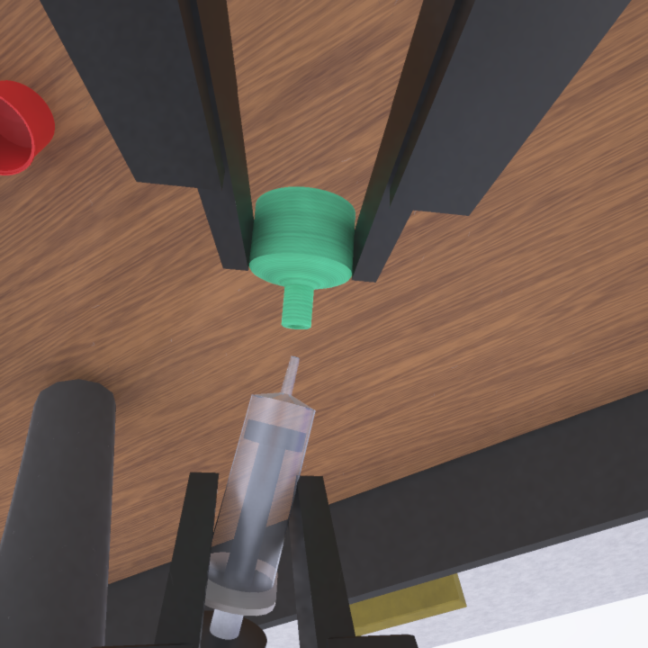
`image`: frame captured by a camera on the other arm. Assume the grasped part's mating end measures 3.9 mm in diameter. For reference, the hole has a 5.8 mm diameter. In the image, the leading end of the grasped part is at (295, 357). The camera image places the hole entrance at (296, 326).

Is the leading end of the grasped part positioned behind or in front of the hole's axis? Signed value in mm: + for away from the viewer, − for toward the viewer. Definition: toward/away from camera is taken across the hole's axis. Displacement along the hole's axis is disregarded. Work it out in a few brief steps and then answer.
Tip at (295, 357), hole at (296, 326)
Gap along the axis ≈ 10.4 mm
Pushed straight in, it lands at (297, 327)
Its miss has a component of 0.5 px away from the viewer
Scale that way ≈ 0.55 px/mm
Offset = 0.5 / 0.55 = 0.9 mm
So: 0.9
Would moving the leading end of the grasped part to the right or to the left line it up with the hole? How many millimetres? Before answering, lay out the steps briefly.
Tip at (295, 357), hole at (296, 326)
Gap along the axis ≈ 10.4 mm
Pushed straight in, it lands at (297, 327)
Its miss has a component of 1.9 px to the right
Scale that way ≈ 2.92 px/mm
Offset = 1.9 / 2.92 = 0.7 mm
So: Left, 0.7 mm
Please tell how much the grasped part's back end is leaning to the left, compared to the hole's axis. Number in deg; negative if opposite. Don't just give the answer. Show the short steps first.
Tip at (295, 357)
50 mm back along its center line: (255, 511)
If it were straight, that would be at (282, 514)
The difference has a component of 27.0 px to the left
At about 3.19 px/mm, that's 27.0 / 3.19 = 8.5 mm
Its back end leans asin(8.5 / 50) = 10° that way, so its tip points to the right
So: 10
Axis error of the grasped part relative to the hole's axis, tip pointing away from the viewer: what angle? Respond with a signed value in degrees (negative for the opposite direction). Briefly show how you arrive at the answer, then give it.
If it were straight, the grasped part would be seen about 83° from end-on
It's seen about 82° from end-on
Its back end leans 83 - 82 = 1° toward the viewer, so its tip points away from the viewer
So: 1
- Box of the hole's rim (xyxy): [287, 325, 304, 328]
